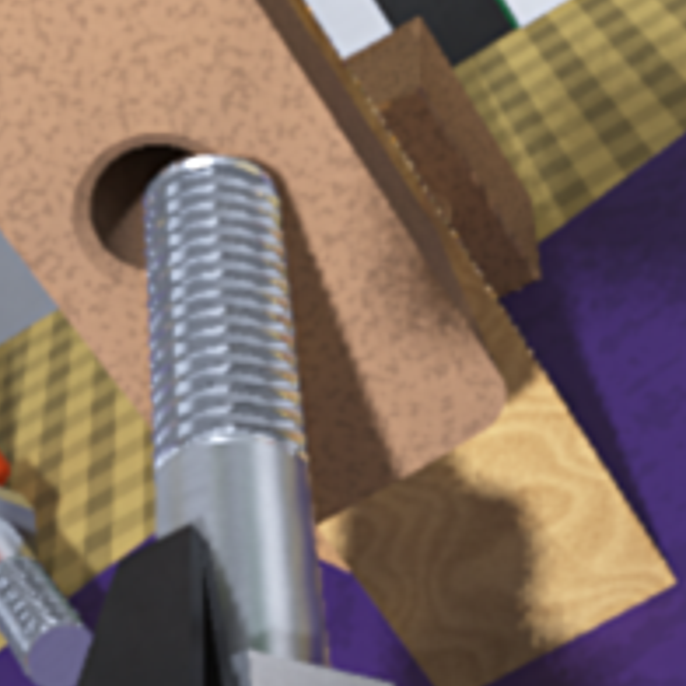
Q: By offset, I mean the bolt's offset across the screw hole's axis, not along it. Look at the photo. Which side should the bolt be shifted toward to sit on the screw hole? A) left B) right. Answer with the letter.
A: A
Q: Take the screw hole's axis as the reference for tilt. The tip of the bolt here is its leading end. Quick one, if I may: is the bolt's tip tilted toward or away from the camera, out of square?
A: Toward
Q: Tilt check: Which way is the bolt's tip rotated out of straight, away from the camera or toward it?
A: The tip is rotated 24° toward the camera.
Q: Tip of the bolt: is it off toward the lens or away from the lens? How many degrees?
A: Toward the lens, 24°
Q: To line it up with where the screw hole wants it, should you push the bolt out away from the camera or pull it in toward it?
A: Push out
